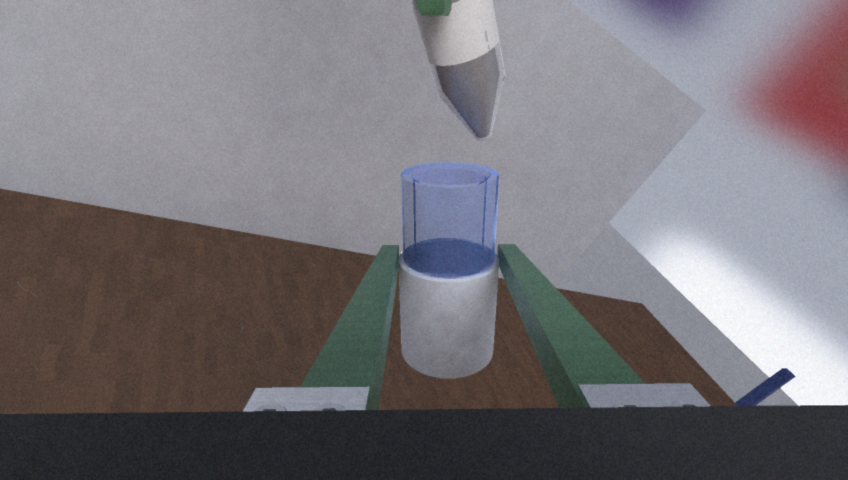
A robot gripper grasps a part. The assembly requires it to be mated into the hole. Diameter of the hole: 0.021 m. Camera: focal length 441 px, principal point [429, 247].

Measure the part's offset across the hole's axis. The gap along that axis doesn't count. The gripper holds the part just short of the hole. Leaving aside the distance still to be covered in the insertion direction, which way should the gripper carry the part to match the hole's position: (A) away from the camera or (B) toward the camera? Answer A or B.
B
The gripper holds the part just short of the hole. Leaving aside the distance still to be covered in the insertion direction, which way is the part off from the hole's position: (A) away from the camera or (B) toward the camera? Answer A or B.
A
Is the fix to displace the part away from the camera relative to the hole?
No
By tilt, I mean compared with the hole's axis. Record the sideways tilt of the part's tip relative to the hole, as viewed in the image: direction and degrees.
Right, 15°
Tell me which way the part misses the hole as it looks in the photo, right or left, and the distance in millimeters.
Right, 9.5 millimeters
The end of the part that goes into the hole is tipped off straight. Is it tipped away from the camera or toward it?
away
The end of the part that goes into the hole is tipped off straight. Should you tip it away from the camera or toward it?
toward
